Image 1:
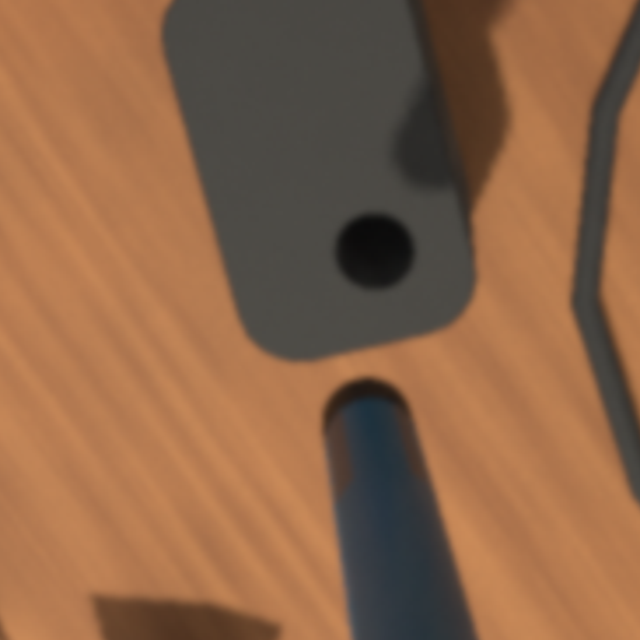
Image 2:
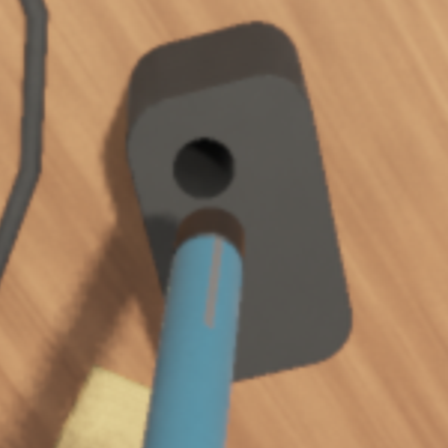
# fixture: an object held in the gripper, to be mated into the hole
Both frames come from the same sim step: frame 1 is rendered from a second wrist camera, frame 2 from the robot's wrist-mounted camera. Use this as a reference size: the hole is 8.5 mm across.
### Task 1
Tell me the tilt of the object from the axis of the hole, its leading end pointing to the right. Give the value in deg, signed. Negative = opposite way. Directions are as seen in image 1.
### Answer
-4
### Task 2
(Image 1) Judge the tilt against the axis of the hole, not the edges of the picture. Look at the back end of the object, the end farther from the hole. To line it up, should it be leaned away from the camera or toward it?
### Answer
Away
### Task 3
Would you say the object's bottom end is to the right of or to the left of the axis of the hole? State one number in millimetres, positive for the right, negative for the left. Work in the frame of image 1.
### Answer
0.4
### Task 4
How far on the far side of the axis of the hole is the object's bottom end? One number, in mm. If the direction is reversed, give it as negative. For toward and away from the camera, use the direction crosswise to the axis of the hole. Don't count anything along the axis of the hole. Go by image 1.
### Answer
4.4
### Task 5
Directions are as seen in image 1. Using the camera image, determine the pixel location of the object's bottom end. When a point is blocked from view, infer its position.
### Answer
[366, 418]
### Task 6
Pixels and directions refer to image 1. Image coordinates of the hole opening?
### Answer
[374, 251]
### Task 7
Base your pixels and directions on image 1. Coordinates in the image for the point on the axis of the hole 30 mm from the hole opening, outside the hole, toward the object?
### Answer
[367, 345]
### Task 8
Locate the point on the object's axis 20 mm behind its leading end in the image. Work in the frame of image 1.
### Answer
[380, 485]
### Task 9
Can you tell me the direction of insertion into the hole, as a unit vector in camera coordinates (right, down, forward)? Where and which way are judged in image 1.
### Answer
[0.09, -0.27, 0.96]
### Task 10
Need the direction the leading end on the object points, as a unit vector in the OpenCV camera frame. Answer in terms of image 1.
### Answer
[0.01, -0.18, 0.98]
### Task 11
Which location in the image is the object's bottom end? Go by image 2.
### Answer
[211, 235]
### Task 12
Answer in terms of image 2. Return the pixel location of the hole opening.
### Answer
[203, 168]
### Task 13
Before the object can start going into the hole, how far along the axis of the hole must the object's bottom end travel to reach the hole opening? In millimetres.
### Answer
37.0 mm
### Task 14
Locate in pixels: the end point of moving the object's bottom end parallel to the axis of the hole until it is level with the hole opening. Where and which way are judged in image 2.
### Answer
[204, 136]
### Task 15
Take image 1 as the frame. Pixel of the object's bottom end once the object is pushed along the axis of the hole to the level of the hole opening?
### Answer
[375, 291]
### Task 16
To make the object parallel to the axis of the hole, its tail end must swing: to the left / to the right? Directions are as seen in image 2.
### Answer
right
